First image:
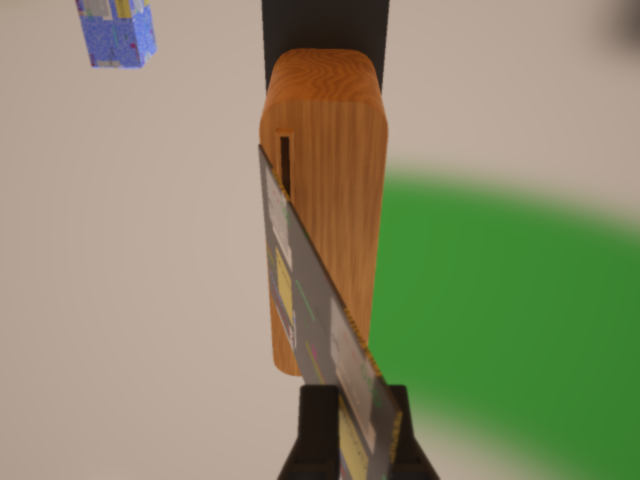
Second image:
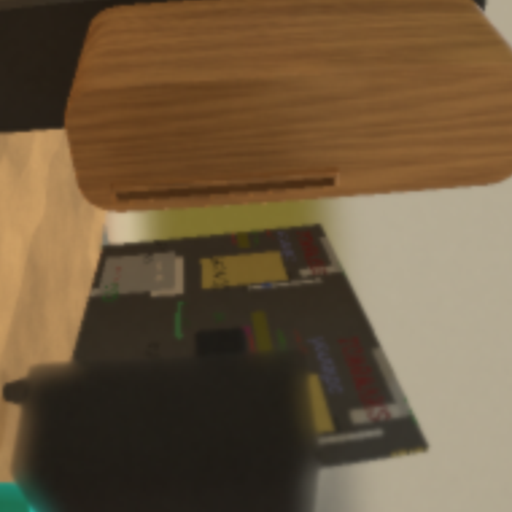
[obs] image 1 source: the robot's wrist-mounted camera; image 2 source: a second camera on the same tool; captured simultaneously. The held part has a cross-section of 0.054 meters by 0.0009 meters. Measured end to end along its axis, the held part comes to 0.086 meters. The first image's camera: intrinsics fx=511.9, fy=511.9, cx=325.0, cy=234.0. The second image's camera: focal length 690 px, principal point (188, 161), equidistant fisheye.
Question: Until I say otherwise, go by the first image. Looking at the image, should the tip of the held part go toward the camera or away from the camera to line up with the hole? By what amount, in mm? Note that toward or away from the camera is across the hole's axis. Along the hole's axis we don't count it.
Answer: Away, 3 mm
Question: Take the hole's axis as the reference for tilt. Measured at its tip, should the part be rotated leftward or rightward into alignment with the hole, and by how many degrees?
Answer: Rightward, 19°
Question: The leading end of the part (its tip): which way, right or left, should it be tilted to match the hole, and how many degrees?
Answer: Right, 19°
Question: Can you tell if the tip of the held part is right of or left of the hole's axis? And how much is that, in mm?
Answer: Left, 6 mm
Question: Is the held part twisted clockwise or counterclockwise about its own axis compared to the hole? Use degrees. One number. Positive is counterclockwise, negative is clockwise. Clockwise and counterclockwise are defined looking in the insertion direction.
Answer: 1
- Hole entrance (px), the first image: (287, 216)
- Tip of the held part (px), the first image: (265, 224)
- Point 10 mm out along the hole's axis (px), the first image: (285, 234)
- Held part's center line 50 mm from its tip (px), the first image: (319, 349)
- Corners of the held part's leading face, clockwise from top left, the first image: (257, 148), (261, 148), (272, 286), (269, 287)
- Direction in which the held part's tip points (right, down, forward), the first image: [-0.33, -0.58, 0.75]
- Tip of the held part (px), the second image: (211, 236)
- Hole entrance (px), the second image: (225, 189)
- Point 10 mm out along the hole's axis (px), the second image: (227, 214)
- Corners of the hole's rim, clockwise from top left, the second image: (115, 192), (334, 177), (334, 185), (117, 200)
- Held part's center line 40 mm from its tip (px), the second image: (219, 315)
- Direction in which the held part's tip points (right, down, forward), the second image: [-0.01, -0.28, 0.96]
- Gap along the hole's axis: 11 mm
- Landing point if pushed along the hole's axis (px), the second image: (210, 207)
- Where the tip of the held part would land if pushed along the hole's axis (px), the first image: (269, 204)
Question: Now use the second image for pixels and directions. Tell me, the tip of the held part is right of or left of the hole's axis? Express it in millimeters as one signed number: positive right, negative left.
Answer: -4
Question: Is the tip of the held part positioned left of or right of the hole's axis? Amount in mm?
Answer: Left, 4 mm
